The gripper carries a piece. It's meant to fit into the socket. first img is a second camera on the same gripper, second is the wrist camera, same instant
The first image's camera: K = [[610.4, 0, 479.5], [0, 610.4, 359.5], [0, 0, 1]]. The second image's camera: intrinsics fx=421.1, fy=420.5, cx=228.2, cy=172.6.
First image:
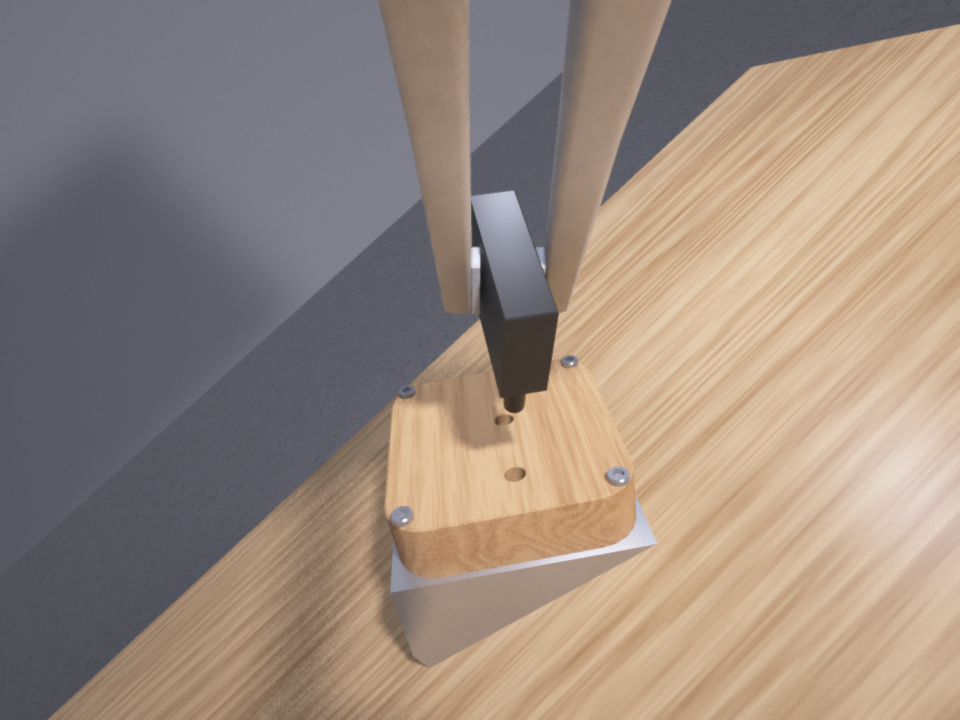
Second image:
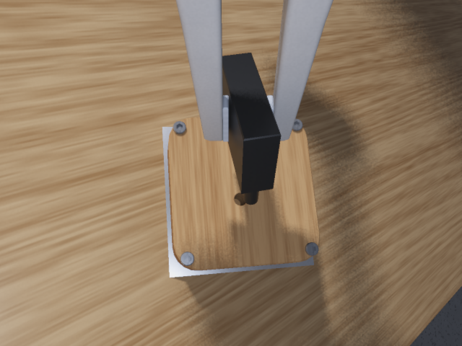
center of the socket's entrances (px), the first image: [508, 444]
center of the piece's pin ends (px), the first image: [503, 367]
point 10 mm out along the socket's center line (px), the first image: [503, 417]
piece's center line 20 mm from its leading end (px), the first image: [506, 321]
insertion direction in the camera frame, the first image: [0.17, 0.85, 0.50]
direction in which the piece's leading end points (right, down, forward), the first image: [0.00, 0.60, 0.80]
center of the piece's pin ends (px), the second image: [243, 173]
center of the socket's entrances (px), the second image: [238, 172]
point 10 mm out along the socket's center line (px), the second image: [242, 166]
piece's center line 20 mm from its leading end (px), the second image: [245, 142]
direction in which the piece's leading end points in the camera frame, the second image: [0.00, 0.60, 0.80]
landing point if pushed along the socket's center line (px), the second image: [234, 185]
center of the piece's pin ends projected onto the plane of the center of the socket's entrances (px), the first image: [514, 430]
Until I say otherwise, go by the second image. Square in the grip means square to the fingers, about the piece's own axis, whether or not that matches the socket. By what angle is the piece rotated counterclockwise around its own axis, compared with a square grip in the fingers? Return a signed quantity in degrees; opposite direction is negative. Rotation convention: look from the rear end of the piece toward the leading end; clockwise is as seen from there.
11.0
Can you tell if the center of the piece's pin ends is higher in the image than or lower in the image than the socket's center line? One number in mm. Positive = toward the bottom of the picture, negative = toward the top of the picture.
6
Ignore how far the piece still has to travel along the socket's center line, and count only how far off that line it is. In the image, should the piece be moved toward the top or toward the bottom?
Top
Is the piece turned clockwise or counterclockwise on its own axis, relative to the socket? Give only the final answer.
counterclockwise
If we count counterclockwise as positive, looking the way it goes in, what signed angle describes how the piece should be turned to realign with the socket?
-4.3°
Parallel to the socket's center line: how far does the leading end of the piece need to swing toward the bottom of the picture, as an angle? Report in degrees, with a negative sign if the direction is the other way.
-23.0
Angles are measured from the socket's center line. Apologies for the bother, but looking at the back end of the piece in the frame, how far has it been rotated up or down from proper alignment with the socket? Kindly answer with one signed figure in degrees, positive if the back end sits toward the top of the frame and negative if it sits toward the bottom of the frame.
+23.0°
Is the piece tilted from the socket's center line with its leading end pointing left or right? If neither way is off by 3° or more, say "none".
right
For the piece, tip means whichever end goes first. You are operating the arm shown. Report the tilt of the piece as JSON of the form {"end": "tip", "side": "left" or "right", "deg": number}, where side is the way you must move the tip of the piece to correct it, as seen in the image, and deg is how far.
{"end": "tip", "side": "left", "deg": 8.8}
